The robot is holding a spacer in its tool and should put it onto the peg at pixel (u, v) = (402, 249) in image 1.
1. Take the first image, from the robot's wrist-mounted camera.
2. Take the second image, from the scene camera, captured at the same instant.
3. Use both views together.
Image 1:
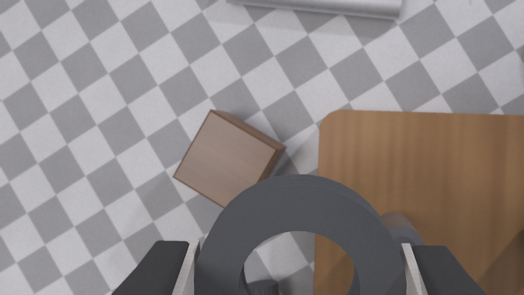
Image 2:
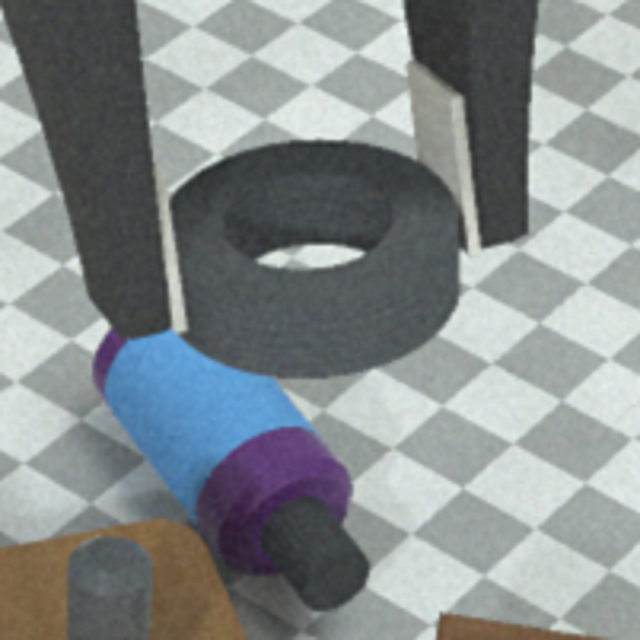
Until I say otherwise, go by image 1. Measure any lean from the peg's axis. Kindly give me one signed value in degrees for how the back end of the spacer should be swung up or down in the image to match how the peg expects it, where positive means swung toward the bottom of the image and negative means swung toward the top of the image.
-7°
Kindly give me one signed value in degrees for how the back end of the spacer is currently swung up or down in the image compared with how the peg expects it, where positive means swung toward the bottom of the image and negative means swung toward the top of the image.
+7°
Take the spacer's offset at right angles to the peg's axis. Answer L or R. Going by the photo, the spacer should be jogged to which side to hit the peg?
R
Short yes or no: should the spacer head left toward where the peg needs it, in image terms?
No
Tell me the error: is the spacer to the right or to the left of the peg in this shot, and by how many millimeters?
To the left, 21.8 millimeters
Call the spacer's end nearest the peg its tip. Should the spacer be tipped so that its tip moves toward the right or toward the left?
Its tip should move toward the right.
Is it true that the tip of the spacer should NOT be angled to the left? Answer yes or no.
yes
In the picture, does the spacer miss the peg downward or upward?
It misses upward in the picture.
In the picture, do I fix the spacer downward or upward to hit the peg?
Fix it downward in the picture.
